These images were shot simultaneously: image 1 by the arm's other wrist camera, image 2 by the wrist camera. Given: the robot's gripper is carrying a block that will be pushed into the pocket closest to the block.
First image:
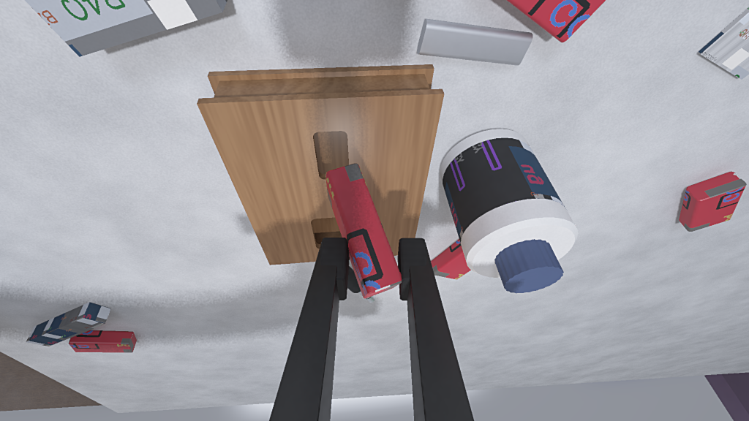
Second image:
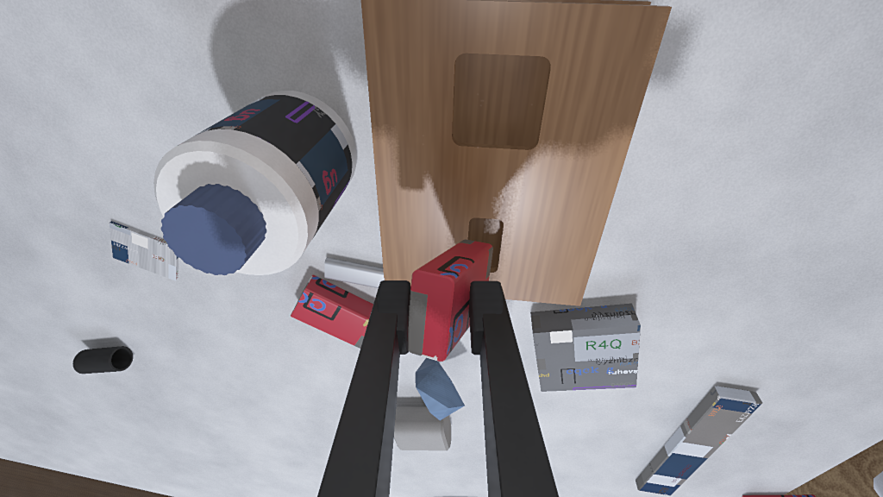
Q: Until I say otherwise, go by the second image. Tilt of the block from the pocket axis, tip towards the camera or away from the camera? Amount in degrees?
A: Away, 22°
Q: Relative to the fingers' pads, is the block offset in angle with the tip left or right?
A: Right
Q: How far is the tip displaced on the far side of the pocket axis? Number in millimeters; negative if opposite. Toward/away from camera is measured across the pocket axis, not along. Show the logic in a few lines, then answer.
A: The second image: tip at [473, 273], pocket at [484, 246]
The first image: tip at [341, 180], pocket at [332, 156]
Let g be the gap along the axis, d the offset away from the second image's camera, and s the offset to the right in the second image
s ≈ -3.3 mm
In the second image it looks 9.9 mm out along the axis: 0.57 g + 0.82 d + 0.02 s = 9.9
In the first image it looks 8.6 mm out along the axis: 0.67 g - 0.74 d + 0.06 s = 8.6
Solving: g = 15.0 mm, d = 1.7 mm
Answer: +1.7
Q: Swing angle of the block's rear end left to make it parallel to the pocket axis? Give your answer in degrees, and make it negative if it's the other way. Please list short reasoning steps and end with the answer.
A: Tip at [473, 273]
30 mm back along its center line: [444, 301]
If it were straight, that would be at [469, 337]
The difference has a component of 25.9 px left
At about 3.4 px/mm, that's 25.9 / 3.4 = 7.6 mm
Its rear end leans asin(7.6 / 30) = 15° that way, so its tip points right
Answer: -15
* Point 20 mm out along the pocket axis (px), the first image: [333, 194]
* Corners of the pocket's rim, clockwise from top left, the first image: [312, 132], [347, 130], [349, 177], [319, 179]
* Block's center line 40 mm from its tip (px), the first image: [380, 284]
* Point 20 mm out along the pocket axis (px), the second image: [482, 279]
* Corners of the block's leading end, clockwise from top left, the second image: [462, 239], [492, 245], [484, 307], [455, 300]
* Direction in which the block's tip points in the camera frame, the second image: [0.35, -0.21, 0.91]
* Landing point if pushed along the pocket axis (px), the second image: [475, 249]
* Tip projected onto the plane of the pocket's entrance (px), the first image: [340, 153]
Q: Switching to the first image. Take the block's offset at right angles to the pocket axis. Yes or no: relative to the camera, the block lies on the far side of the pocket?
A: No
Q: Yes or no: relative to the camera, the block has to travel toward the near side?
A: No
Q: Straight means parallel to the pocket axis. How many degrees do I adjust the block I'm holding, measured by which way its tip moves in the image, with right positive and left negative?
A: 16°
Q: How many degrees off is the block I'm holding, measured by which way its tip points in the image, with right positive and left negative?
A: -16°
